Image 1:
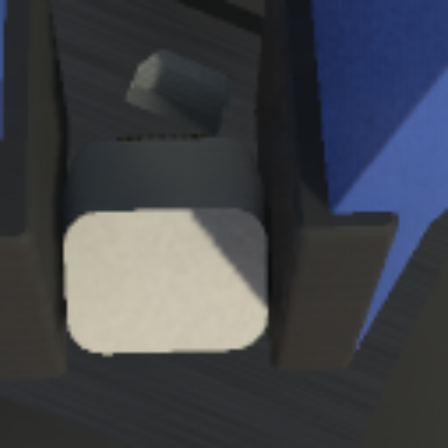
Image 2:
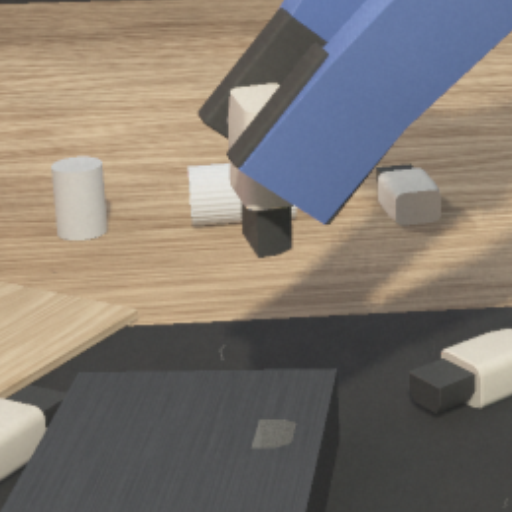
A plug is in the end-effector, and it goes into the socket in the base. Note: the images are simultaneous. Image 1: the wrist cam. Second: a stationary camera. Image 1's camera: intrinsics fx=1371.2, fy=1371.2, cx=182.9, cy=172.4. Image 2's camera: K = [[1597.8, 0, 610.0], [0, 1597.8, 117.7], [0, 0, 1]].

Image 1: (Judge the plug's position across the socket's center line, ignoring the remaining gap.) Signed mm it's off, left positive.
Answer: -0.8 mm
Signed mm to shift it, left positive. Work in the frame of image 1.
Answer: 0.8 mm
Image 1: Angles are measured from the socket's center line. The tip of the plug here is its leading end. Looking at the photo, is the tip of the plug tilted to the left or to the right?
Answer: To the left.
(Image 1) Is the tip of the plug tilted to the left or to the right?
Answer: The tip is tilted to the left.
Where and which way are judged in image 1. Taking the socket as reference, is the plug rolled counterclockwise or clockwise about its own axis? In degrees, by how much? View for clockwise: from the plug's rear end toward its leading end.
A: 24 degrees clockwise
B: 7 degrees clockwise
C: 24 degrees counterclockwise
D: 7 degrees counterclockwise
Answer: C
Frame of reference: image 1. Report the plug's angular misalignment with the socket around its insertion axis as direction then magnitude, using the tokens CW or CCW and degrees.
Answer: CCW 24
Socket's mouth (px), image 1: [182, 90]
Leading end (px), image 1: [163, 173]
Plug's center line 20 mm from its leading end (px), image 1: [164, 234]
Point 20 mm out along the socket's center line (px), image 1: [171, 125]
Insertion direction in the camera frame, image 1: [0.06, -0.25, 0.97]
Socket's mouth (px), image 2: [274, 433]
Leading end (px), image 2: [268, 243]
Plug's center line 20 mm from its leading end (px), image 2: [266, 153]
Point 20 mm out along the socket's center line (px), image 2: [270, 347]
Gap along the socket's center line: 43.5 mm
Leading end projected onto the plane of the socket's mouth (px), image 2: [278, 434]
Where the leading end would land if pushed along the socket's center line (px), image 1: [188, 86]
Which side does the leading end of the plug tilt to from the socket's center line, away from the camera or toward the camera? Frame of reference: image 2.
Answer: Away
